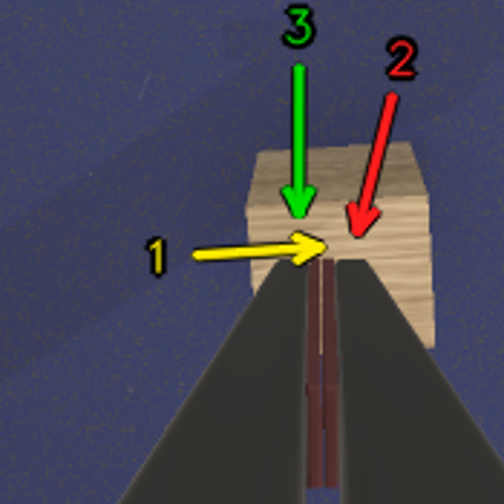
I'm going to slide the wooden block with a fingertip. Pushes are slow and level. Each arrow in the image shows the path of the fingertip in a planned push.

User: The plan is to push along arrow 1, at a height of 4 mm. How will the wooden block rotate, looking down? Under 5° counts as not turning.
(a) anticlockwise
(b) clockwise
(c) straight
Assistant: a
